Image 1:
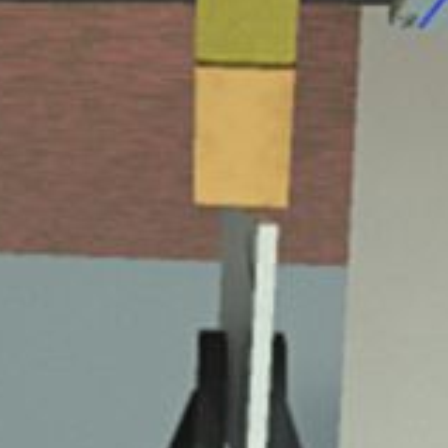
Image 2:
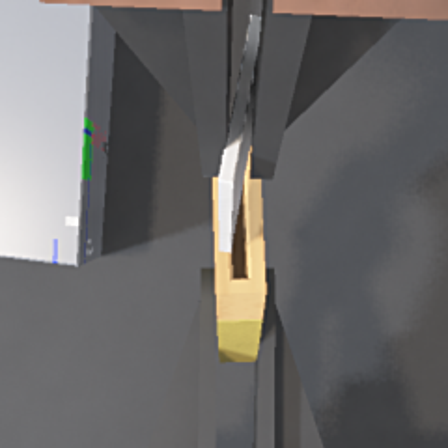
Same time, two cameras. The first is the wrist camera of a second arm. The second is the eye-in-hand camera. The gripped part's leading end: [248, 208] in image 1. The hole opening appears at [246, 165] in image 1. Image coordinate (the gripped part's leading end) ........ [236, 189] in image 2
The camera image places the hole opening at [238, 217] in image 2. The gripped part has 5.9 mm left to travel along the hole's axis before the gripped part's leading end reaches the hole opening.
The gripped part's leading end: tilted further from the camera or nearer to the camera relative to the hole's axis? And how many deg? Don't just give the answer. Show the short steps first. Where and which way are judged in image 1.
Leading end at [248, 208]
30 mm back along its center line: [237, 436]
If it were straight, that would be at [240, 420]
The difference has a component of 18.6 px nearer to the camera
At about 3.71 px/mm, that's 18.6 / 3.71 = 5.0 mm
Its back end leans asin(5.0 / 30) = 10° that way, so its leading end points further from the camera
So: 10 degrees further

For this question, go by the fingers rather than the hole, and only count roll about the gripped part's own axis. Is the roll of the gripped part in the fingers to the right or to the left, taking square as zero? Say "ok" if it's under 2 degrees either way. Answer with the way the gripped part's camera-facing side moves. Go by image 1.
right

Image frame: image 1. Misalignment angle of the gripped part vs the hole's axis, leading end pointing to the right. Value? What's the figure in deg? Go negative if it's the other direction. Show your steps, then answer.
Leading end at [248, 208]
30 mm back along its center line: [237, 436]
If it were straight, that would be at [240, 420]
The difference has a component of 2.2 px to the left
At about 7.5 px/mm, that's 2.2 / 7.5 = 0.3 mm
Its back end leans asin(0.3 / 30) = 1° that way, so its leading end points to the right
So: 1

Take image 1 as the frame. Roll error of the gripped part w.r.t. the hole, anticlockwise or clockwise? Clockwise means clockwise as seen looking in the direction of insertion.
clockwise
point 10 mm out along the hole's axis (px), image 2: [239, 189]
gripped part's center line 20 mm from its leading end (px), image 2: [239, 139]
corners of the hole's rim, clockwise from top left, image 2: [228, 160], [243, 160], [248, 277], [232, 277]
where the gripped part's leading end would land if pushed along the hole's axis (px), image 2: [236, 206]
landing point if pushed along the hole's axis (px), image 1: [249, 160]

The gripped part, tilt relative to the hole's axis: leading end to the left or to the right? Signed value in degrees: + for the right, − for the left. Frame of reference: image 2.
-1
